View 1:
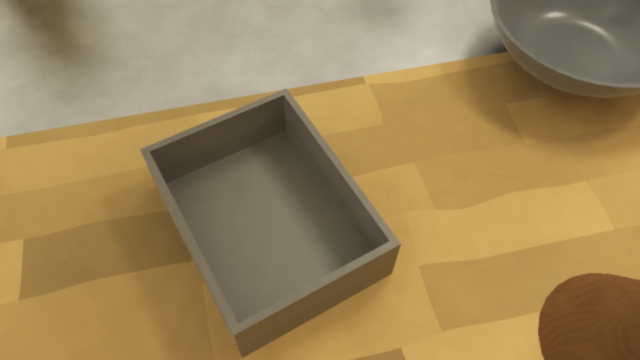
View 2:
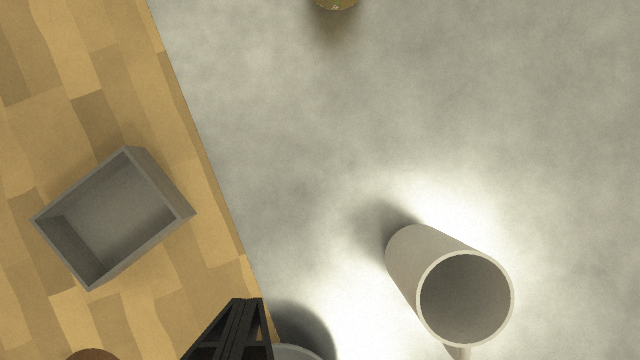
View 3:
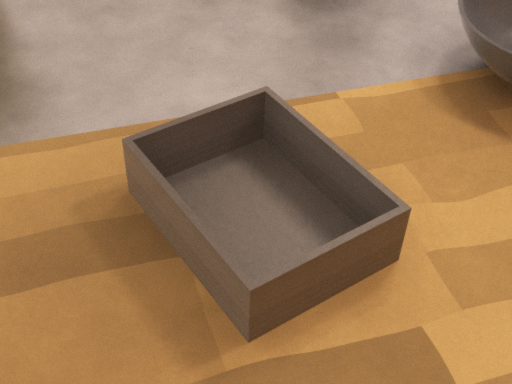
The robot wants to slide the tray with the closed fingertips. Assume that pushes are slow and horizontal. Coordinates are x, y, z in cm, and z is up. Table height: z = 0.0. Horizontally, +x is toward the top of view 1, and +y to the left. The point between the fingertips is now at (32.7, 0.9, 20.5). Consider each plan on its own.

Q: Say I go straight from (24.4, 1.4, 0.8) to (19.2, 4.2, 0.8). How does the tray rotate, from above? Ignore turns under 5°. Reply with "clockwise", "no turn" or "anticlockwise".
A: anticlockwise

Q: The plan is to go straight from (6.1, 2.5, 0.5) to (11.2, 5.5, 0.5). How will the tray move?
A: It slides, and turns clockwise by about 10° (seen from above).

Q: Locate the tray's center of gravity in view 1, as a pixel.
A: (266, 216)
